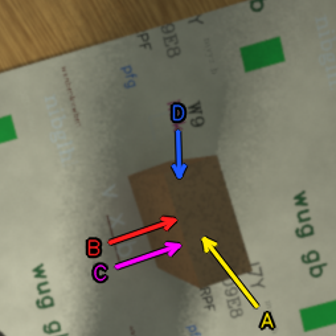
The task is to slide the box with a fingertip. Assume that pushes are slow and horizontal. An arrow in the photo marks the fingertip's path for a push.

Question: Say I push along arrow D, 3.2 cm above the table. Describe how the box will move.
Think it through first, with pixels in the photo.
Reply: The push goes from [178, 131] to [179, 176].
In the photo, it goes mostly down.
The center of mass is at [183, 218].
The push's line passes through the center of mass.
Pushing down, through the center of mass, slides it with almost no turn.
Answer: It slides along with almost no turn.
